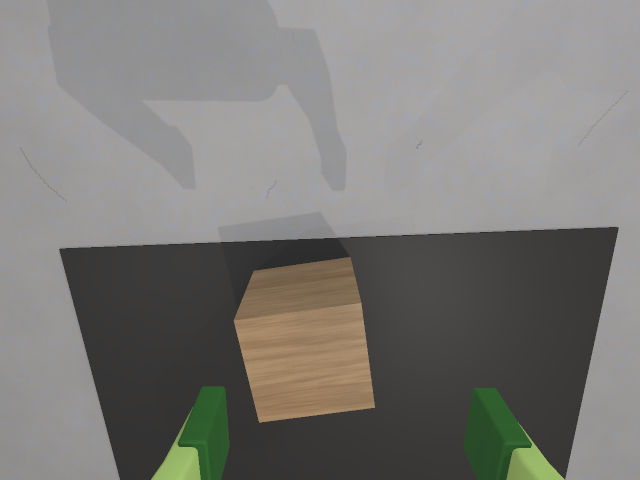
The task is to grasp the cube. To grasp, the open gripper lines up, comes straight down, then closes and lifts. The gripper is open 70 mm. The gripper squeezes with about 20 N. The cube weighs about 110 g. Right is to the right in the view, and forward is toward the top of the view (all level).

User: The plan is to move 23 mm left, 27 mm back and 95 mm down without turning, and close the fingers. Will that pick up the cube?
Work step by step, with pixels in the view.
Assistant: Open fingertips: [228, 327] and [355, 328]
Their height above the table: 24 mm
Way in: a finger hits the cube at [365, 346].
Answer: No
